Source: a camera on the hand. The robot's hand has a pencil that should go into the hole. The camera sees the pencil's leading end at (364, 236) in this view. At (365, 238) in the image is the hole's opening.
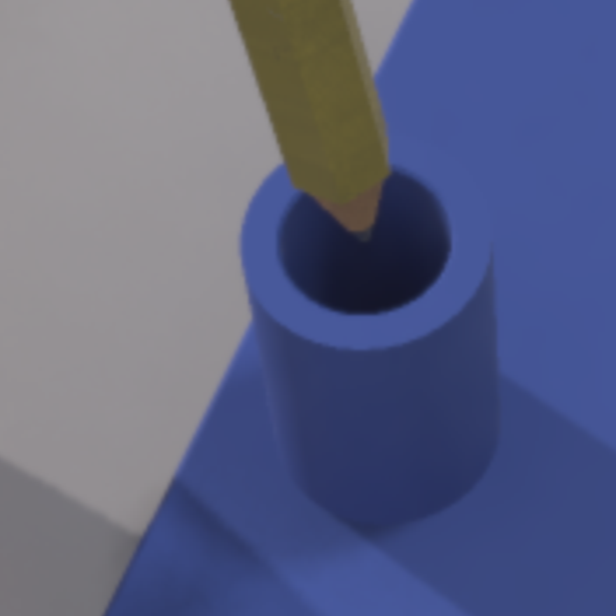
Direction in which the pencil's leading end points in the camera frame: [0.22, 0.44, 0.87]
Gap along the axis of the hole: 15.9 mm
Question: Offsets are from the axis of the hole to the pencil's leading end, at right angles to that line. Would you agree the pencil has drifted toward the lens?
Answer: Yes
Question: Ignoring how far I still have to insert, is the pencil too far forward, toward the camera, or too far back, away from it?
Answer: It's too far forward.
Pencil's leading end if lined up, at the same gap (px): (352, 129)
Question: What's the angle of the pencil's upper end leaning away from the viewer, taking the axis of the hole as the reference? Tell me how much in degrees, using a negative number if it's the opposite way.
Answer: 0
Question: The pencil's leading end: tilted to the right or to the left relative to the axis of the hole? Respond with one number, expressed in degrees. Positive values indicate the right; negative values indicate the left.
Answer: 5
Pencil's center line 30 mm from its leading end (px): (292, 5)
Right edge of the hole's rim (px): (451, 228)
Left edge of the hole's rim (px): (280, 248)
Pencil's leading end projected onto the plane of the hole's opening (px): (376, 341)
